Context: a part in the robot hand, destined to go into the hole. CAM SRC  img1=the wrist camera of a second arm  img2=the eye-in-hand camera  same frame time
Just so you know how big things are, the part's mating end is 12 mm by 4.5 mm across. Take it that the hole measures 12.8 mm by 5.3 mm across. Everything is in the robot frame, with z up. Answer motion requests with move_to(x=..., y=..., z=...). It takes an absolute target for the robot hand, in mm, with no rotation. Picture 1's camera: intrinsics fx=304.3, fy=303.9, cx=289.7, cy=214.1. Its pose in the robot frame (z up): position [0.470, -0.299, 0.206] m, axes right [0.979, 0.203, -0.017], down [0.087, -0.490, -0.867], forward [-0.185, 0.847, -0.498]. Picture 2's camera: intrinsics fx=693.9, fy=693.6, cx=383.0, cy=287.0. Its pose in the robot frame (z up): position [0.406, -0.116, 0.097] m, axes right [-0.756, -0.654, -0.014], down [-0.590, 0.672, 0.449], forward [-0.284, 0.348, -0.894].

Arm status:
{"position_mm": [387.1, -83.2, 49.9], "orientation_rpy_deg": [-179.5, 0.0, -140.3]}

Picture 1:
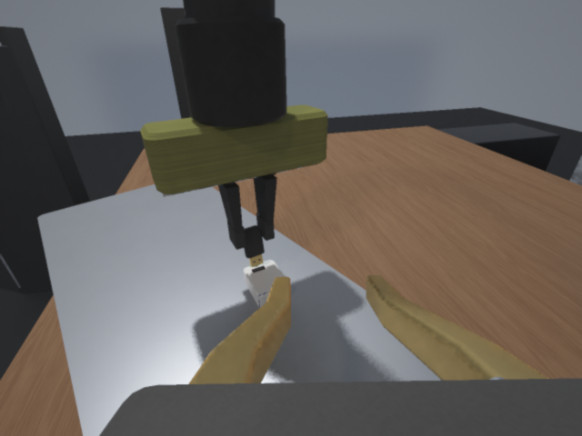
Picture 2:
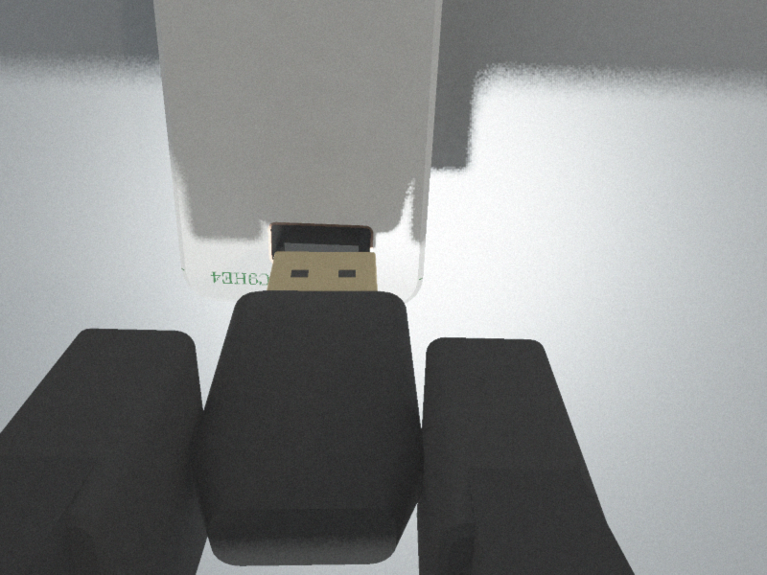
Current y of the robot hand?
-83.2 mm
